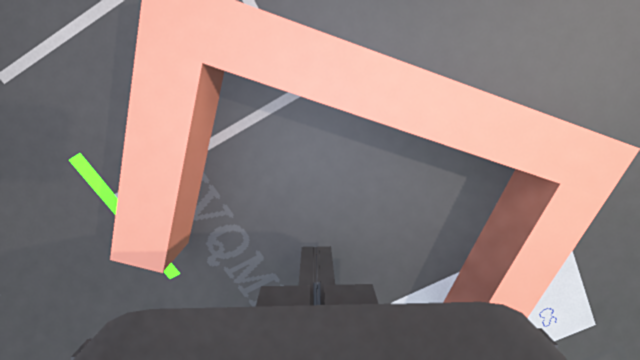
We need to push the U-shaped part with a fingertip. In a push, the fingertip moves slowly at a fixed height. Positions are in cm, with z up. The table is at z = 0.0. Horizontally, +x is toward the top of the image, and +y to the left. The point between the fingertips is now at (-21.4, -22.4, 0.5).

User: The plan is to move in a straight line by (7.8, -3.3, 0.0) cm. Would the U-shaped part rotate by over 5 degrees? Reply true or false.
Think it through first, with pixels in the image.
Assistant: The push goes from (316, 267) to (415, 61).
In the image, it goes mostly up.
The center of mass is at (372, 159).
The push's line passes through the center of mass.
Pushing up, through the center of mass, slides it with almost no turn.
Answer: false
